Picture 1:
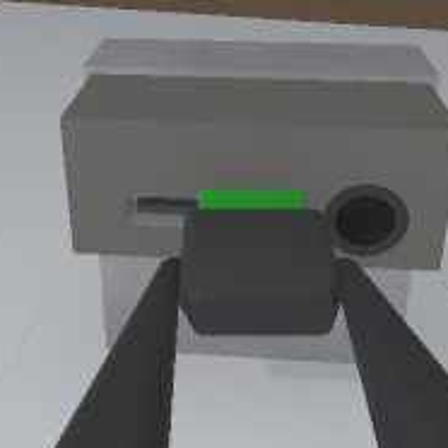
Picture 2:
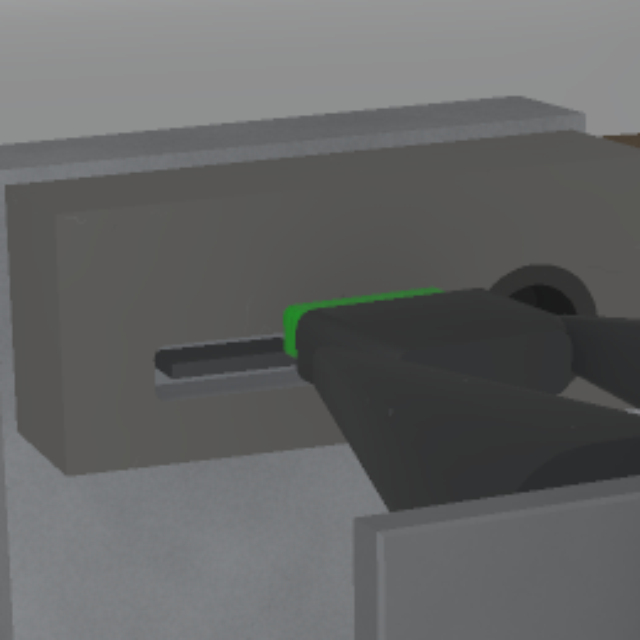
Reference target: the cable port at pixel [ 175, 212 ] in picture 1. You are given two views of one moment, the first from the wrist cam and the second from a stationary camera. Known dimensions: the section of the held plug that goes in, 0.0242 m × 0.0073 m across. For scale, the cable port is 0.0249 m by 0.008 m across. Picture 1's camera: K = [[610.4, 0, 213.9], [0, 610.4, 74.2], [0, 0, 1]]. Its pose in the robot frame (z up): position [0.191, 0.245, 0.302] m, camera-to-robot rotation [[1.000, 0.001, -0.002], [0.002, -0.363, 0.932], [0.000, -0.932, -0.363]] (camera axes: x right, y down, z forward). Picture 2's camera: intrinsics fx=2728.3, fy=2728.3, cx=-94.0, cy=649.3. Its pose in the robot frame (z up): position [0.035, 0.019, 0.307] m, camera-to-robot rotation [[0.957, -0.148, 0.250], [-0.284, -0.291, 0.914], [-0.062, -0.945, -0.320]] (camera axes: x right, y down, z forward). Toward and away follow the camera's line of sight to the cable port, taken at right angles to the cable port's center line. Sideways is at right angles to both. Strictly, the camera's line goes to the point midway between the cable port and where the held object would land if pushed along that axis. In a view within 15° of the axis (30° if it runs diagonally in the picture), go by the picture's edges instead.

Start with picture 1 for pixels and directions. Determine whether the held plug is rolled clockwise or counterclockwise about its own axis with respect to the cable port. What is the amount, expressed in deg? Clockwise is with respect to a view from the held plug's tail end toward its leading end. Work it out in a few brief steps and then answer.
Across its leading end, its midline runs from x=198, y=201 to x=303, y=201
Matched to the cable port, that would run from x=198, y=201 to x=303, y=201
So it's rolled about 0°
Answer: 0°

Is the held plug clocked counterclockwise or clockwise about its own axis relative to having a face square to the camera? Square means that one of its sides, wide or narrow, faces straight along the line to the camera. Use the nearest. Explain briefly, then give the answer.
Across its leading end, its midline runs from x=198, y=201 to x=303, y=201
Square to the camera, that would run from x=199, y=206 to x=303, y=196
So it's rolled about 6° clockwise
Answer: clockwise

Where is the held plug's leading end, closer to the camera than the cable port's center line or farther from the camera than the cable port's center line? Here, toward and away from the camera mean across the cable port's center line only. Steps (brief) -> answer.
Picture 1: leading end at x=251, y=201, cable port at x=175, y=212
Picture 2: leading end at x=362, y=320, cable port at x=239, y=365
Let g be the gap along the axis, d the offset away from picture 1's camera, and s the offset to the right in picture 1
s ≈ 17.2 mm
In picture 1 it looks -6.4 mm out along the axis: 0.57 g + 0.82 d - 0.08 s = -6.4
In picture 2 it looks -14.3 mm across the axis (down is positive): 0.87 d - 0.49 s = -14.3
Solving: g = 0.9 mm, d = -6.7 mm
Answer: closer

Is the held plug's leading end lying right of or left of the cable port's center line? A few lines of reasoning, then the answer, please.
Leading end at x=251, y=201, cable port at x=175, y=212
Gap along the axis ≈ 1.1 mm
Pushed straight in, it lands at x=251, y=199
Its miss has a component of 73.3 px right
Scale that way ≈ 4.26 px/mm
Offset = 73.3 / 4.26 = 17.2 mm
Answer: right

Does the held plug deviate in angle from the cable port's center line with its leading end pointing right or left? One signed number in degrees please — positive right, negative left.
-4

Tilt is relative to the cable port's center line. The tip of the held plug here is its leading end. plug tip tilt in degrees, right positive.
-4

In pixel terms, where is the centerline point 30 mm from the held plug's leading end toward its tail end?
x=260, y=292

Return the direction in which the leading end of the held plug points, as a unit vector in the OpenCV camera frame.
[0.00, -0.37, 0.93]

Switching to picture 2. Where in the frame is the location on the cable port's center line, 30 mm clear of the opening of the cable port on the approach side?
x=314, y=412

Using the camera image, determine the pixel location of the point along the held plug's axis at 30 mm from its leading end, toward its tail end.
x=462, y=362

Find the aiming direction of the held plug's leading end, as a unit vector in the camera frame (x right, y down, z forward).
[-0.29, -0.29, 0.91]

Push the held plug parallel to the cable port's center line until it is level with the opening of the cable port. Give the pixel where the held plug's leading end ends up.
x=359, y=319

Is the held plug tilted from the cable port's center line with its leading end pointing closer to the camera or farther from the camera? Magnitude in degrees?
closer, 4°

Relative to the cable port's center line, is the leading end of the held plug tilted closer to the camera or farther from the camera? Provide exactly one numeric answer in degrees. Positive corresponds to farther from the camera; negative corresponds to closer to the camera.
-4
